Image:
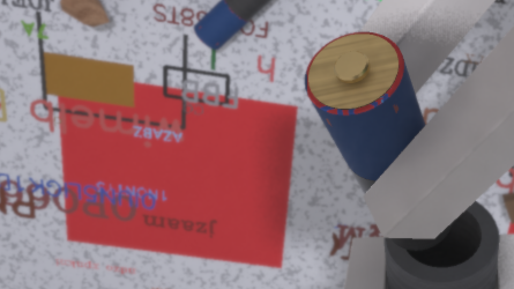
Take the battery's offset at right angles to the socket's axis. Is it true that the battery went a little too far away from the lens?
Yes
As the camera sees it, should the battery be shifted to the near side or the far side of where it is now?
the near side
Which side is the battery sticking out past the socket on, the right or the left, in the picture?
left
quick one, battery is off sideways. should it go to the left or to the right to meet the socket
to the right
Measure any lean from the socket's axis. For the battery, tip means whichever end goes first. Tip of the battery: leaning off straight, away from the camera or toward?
Away
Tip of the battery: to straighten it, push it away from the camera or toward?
Toward
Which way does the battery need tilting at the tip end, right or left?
Left
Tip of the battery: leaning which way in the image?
Right
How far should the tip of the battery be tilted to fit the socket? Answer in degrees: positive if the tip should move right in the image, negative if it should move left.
-9°
